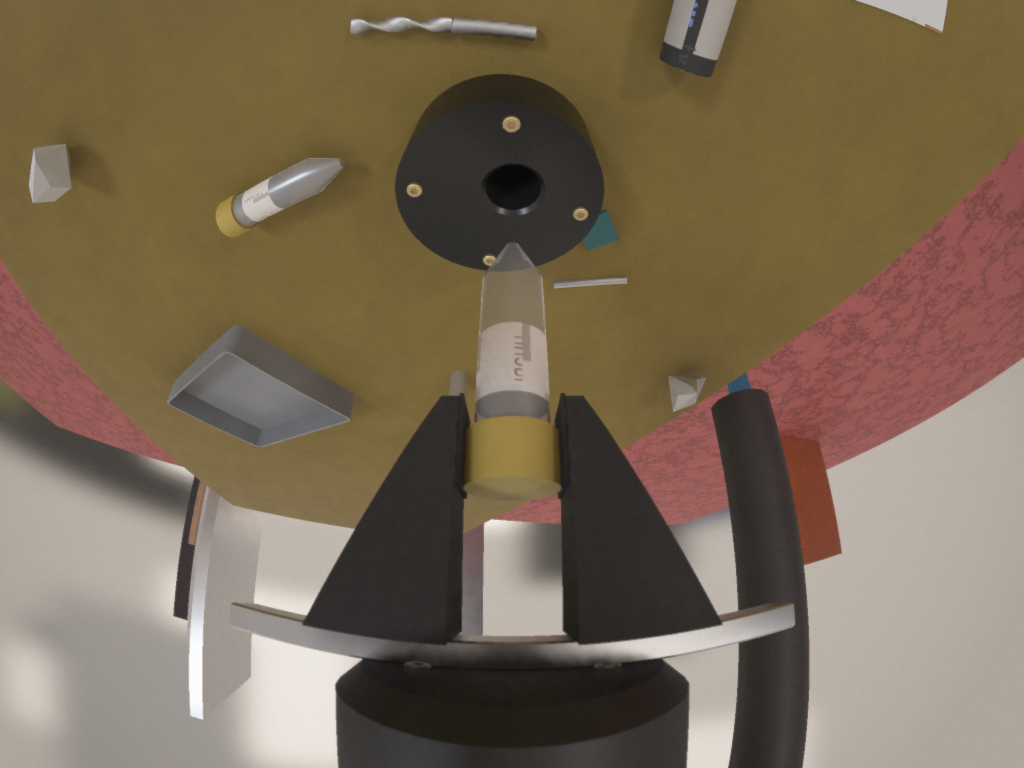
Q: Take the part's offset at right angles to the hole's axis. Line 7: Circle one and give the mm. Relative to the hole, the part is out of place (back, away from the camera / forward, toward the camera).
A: Back, away from the camera, 1 mm
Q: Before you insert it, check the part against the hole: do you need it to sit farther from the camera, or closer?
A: Closer
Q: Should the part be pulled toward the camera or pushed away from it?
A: pulled
